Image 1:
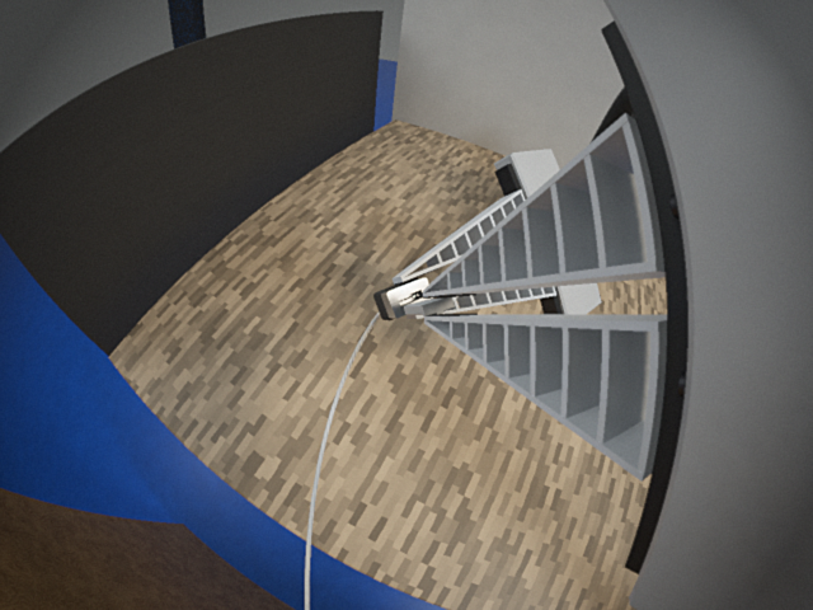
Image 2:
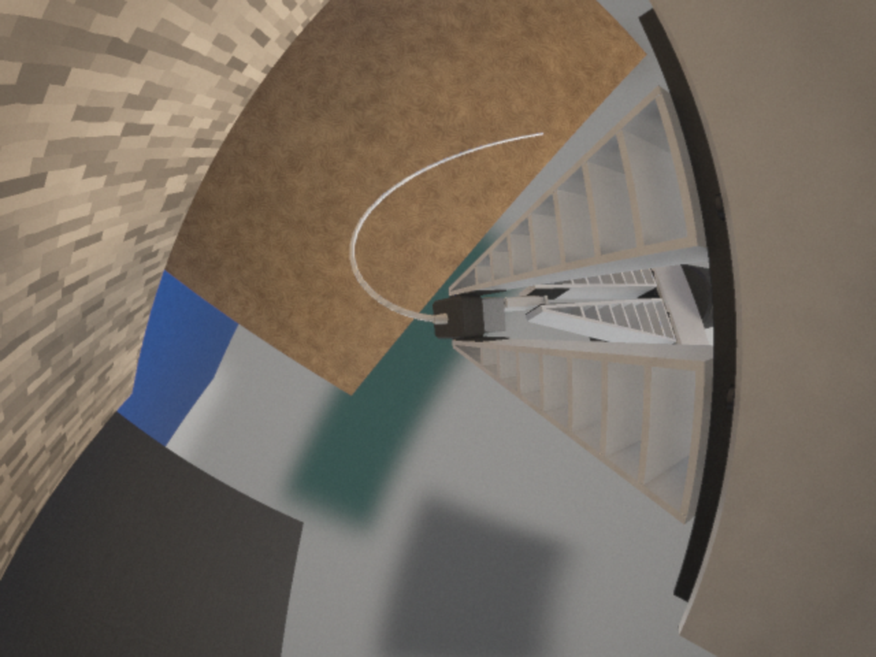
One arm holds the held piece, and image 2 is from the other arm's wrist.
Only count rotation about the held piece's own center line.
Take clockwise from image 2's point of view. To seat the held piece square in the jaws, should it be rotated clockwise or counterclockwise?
Counterclockwise

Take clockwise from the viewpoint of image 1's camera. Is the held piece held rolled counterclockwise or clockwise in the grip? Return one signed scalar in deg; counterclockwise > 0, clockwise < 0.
13

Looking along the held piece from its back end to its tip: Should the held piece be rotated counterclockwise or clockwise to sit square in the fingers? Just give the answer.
Clockwise
